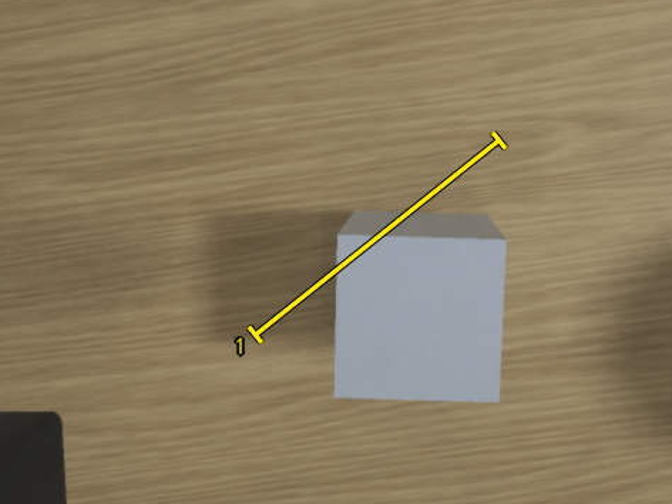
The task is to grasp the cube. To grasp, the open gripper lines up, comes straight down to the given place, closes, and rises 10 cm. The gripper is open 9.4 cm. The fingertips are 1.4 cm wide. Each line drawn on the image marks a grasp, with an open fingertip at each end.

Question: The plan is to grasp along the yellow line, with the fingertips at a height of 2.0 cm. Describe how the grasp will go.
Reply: It slips out as the fingers close.
